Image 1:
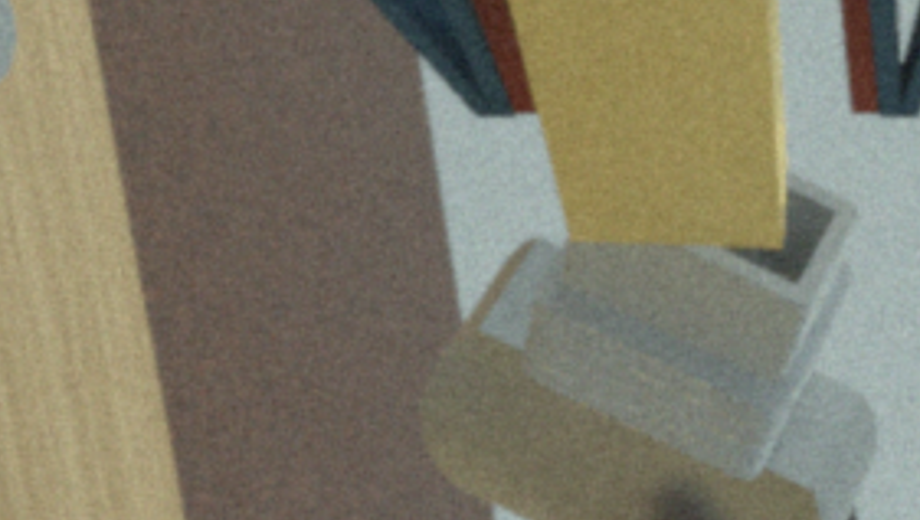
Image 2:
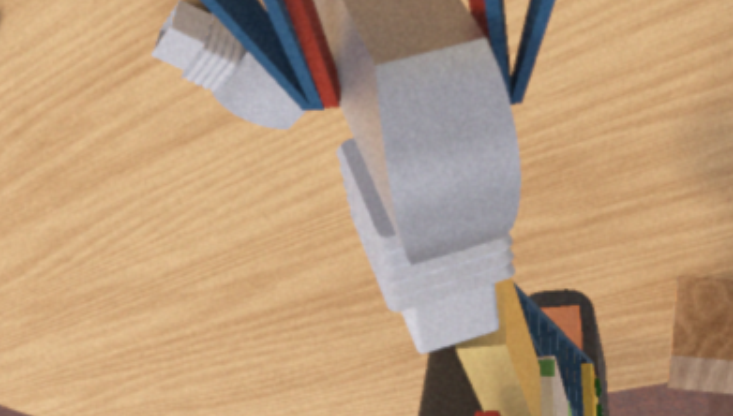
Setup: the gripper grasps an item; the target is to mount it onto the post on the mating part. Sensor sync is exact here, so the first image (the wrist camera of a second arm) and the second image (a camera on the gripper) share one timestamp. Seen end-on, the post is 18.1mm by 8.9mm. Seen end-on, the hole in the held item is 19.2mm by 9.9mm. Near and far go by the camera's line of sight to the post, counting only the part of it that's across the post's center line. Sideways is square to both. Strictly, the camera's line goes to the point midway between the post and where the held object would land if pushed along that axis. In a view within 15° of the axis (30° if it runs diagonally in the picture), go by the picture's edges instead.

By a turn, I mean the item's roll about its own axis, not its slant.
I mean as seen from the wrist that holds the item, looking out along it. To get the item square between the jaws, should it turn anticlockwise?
no

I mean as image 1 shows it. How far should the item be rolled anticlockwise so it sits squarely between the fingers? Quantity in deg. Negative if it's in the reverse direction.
22

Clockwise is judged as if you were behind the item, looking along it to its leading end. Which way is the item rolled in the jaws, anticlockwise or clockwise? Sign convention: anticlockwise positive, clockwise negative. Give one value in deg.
22

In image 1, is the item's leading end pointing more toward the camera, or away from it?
toward
